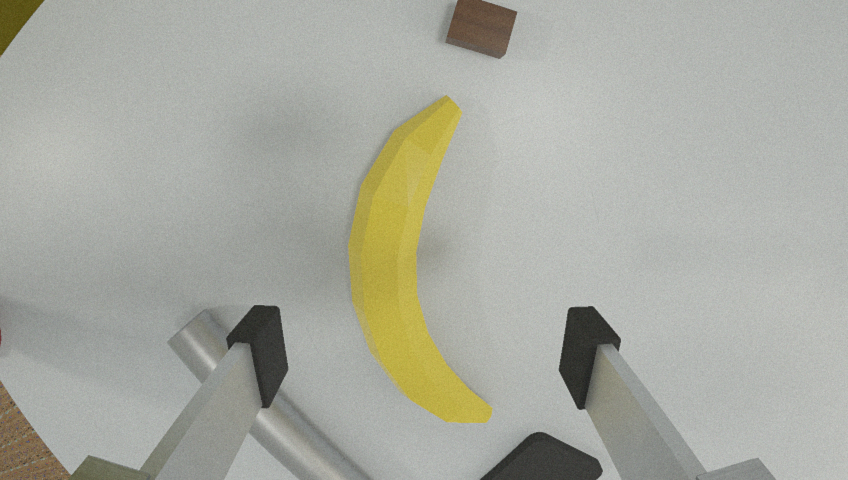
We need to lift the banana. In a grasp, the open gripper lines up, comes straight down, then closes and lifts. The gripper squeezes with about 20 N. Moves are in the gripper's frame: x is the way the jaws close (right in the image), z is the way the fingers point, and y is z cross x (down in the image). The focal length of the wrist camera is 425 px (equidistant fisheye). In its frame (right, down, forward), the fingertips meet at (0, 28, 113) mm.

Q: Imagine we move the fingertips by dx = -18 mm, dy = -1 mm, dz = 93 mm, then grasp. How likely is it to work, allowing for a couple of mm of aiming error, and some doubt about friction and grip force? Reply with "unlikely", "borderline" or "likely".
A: borderline

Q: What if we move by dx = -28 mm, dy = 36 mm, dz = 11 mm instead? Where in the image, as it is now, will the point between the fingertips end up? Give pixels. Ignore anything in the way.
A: (339, 417)

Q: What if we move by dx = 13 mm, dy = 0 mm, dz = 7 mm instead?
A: (469, 331)

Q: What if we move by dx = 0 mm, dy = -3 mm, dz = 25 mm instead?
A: (423, 298)

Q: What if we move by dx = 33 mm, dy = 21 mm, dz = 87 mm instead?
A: (491, 291)

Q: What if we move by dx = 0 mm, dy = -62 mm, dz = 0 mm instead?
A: (424, 102)

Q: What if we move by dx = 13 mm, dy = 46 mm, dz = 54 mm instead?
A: (452, 373)

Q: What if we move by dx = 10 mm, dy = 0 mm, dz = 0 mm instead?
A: (458, 343)

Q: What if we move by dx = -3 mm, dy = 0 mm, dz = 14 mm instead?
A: (414, 321)
